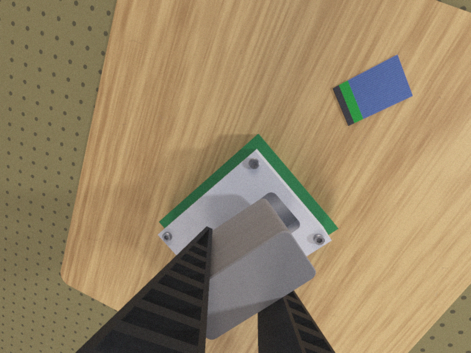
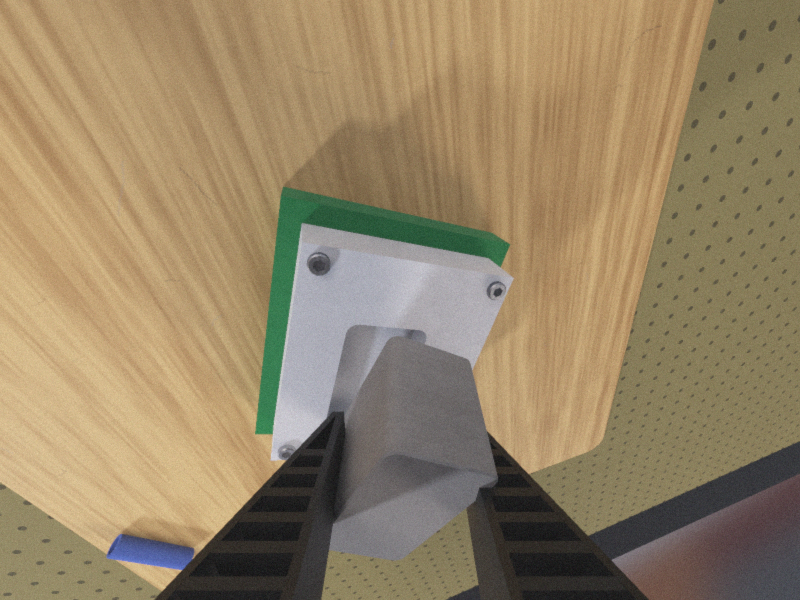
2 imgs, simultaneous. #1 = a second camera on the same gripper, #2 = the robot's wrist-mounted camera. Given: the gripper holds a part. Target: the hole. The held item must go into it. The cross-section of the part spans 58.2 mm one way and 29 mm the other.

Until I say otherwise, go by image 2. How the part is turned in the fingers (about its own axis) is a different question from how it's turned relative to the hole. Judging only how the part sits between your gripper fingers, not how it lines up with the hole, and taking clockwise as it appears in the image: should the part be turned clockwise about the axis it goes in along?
No

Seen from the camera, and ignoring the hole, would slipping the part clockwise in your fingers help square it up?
No

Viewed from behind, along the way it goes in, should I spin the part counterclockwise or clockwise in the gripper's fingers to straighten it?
counterclockwise

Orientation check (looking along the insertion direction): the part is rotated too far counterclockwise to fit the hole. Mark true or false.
False

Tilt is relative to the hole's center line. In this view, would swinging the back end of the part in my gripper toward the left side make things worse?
Yes

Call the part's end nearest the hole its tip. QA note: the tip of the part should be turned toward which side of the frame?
Left

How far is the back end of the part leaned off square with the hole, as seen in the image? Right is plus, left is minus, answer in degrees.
-15.2°

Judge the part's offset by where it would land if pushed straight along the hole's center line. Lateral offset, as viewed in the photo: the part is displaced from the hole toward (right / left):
Right

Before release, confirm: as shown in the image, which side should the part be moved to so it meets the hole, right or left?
Left

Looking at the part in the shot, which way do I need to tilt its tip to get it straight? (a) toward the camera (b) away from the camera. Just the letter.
b

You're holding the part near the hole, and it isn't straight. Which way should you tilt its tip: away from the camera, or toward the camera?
away

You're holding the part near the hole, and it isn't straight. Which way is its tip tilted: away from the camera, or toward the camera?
toward

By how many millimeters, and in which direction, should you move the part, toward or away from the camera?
2.4 mm away from the camera

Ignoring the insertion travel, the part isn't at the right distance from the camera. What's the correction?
Move it farther from the camera.
